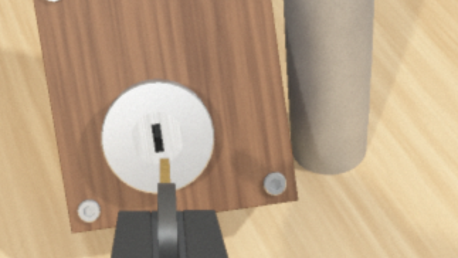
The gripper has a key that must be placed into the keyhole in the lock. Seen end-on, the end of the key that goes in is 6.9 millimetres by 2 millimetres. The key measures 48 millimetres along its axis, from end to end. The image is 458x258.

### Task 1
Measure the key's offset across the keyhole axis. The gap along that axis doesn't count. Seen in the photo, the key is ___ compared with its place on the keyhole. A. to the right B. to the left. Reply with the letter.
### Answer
A
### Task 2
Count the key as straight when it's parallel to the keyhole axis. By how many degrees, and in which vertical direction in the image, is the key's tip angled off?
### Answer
10° up
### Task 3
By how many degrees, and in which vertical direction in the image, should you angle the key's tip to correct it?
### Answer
10° down
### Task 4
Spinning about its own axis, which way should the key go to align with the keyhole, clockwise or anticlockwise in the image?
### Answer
It should go anticlockwise.
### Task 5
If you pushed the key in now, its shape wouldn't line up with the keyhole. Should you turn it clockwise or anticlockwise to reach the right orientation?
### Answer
Turn it anticlockwise.
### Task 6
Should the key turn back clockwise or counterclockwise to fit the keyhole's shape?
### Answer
counterclockwise
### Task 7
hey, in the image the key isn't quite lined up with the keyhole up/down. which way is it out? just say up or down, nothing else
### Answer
down
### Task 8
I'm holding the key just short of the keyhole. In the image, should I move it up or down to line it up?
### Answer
up
